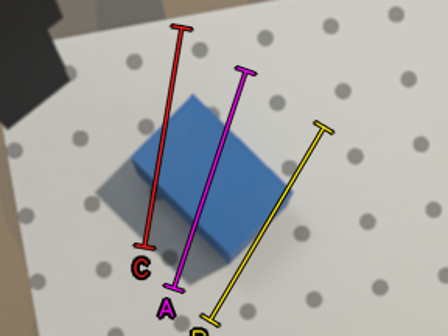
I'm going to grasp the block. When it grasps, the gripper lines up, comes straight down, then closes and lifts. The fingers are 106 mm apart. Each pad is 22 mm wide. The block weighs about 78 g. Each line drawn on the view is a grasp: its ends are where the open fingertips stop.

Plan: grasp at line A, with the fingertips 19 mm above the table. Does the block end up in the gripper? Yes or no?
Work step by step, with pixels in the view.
Open fingertips: (173, 288) and (245, 70)
Way in: clear.
The fingers overlap it by 16 mm from their tips.
Width at the pads: 55 mm
Once gripped, the pads press on it head-on.
Weight: about 78 g
Center of mass: (212, 182), 1 mm horizontally from the middle of where it's gripped
The pads can hold that.
Answer: Yes
